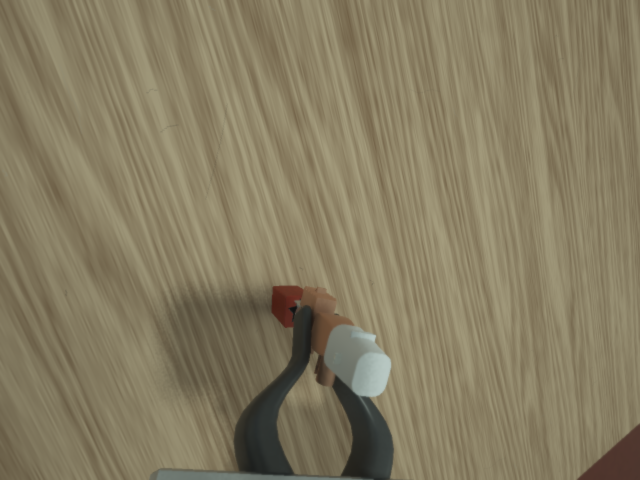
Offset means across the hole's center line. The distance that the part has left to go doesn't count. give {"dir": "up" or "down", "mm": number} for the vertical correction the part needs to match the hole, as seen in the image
{"dir": "down", "mm": 5.1}
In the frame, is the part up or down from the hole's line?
It's up from the line in the frame.
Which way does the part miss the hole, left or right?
left
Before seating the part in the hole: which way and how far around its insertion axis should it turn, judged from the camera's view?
counterclockwise 12°
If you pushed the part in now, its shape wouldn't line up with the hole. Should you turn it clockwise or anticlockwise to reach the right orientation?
Turn it anticlockwise.
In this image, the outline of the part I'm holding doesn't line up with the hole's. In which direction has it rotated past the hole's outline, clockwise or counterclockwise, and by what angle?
Clockwise, 12°.
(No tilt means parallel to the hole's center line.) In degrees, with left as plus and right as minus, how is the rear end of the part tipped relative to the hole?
+4°
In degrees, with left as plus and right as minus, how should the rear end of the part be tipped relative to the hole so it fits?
-4°
